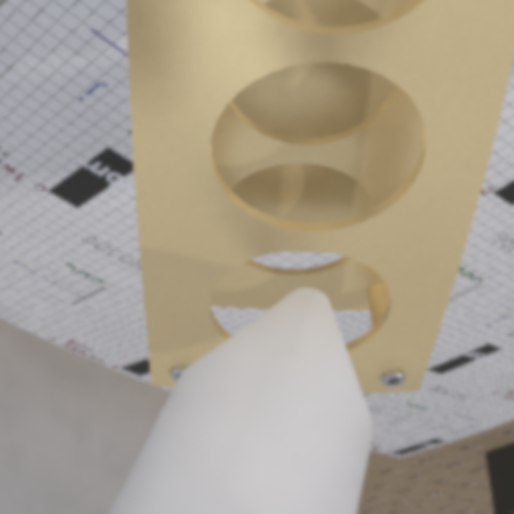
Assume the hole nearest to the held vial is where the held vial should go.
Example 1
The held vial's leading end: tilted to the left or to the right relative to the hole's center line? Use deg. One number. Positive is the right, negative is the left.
14
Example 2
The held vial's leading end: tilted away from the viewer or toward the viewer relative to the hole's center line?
away
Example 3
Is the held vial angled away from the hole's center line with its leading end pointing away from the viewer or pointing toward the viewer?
away
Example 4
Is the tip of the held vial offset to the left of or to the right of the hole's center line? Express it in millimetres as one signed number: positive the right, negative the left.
1.3
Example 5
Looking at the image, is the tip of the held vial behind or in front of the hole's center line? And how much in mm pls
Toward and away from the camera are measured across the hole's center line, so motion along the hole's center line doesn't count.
in front, 4.5 mm
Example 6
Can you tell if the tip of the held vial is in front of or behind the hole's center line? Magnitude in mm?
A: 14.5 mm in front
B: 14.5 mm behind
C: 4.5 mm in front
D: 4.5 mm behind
C
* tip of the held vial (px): [309, 302]
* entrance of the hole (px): [300, 310]
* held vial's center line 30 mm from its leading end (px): [254, 465]
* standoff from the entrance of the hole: 2.2 mm
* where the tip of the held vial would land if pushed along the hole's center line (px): [308, 291]
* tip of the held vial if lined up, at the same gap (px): [300, 321]
